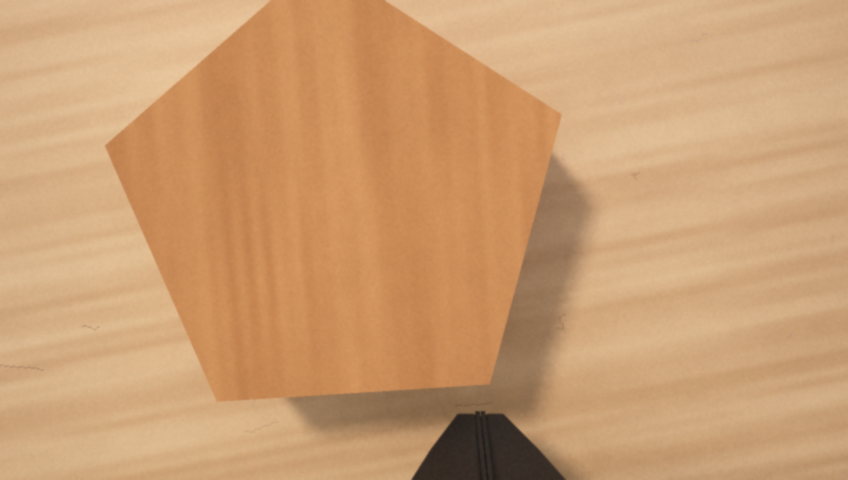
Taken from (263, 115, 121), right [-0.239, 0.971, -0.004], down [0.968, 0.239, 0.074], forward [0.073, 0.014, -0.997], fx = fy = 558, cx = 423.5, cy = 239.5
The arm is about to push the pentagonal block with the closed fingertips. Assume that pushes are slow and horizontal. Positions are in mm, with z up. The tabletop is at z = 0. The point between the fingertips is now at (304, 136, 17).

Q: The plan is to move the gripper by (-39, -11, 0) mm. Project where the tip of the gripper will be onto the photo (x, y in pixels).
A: (473, 222)

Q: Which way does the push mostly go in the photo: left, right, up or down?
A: up

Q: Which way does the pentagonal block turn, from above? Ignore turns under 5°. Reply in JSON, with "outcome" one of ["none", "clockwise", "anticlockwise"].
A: {"outcome": "anticlockwise"}
